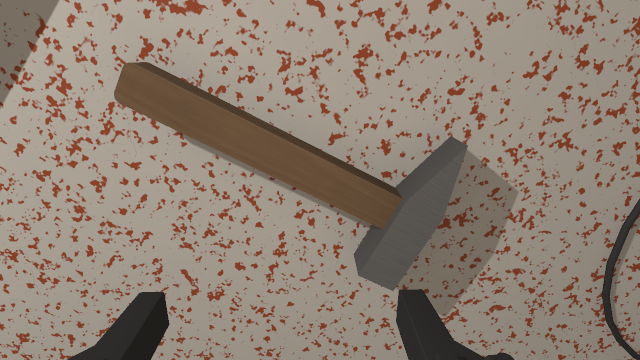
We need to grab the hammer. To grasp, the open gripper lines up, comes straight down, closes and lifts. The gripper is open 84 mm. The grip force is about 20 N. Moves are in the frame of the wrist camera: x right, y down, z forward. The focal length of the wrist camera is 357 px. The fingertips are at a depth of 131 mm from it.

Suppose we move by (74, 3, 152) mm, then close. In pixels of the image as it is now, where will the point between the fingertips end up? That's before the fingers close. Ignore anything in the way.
(396, 242)

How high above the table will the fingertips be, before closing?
14 mm

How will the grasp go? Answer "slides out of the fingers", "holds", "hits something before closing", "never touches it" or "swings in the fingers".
swings in the fingers
